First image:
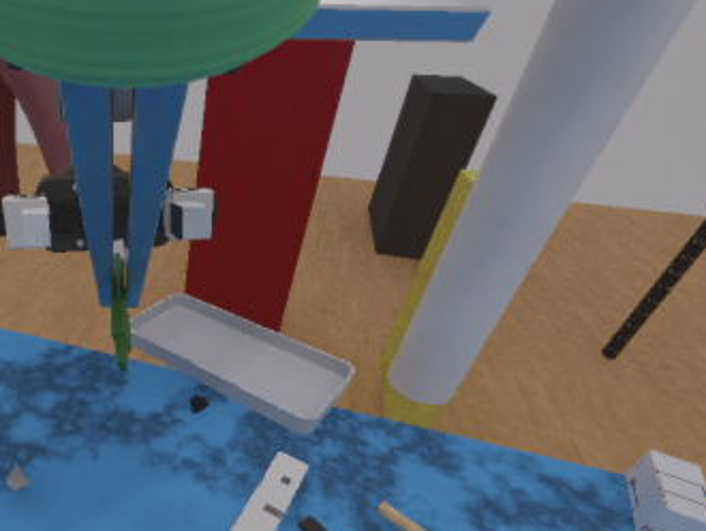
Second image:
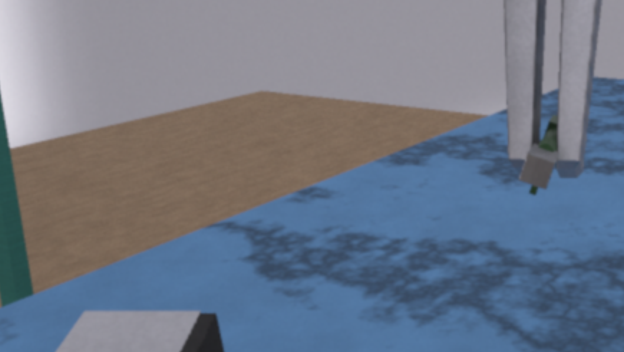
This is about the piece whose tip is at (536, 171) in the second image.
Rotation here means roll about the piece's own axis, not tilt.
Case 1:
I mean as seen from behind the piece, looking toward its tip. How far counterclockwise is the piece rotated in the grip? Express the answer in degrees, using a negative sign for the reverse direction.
+18
